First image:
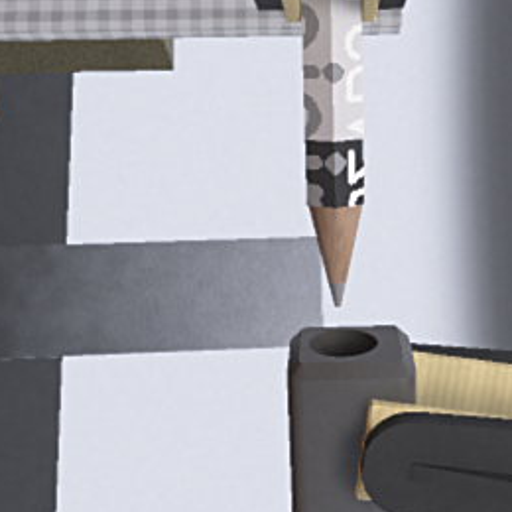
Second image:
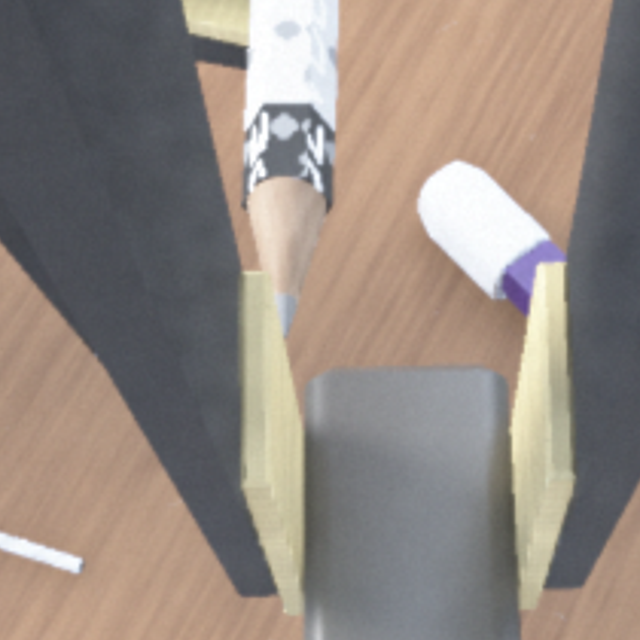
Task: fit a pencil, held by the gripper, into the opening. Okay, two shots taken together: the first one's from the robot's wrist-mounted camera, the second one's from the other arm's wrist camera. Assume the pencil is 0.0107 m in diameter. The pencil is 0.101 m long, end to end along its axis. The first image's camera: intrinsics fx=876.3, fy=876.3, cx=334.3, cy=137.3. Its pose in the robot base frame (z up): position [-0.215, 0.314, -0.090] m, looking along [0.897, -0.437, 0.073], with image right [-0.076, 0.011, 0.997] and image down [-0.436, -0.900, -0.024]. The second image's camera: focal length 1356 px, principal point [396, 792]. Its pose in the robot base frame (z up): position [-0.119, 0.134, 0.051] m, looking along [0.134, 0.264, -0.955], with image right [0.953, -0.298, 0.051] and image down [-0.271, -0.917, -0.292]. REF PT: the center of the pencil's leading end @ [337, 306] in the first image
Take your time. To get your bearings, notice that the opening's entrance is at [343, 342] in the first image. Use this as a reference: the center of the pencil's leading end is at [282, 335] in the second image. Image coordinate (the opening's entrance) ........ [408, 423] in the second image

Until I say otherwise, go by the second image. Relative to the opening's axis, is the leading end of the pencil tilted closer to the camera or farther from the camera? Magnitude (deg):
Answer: 0°
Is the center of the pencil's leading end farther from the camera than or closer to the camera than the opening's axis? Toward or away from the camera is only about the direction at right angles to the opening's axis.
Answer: farther
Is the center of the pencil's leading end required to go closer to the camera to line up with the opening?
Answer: yes
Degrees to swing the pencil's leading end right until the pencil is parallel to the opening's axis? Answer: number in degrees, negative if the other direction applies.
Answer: 1
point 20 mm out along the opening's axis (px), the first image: [340, 237]
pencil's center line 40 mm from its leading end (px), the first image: [332, 63]
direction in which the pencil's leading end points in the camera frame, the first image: [0.02, 0.99, 0.14]
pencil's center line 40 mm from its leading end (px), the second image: [292, 54]
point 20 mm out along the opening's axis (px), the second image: [404, 270]
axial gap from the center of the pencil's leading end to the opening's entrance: 12 mm
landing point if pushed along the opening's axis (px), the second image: [281, 431]
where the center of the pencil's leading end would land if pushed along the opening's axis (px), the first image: [339, 375]
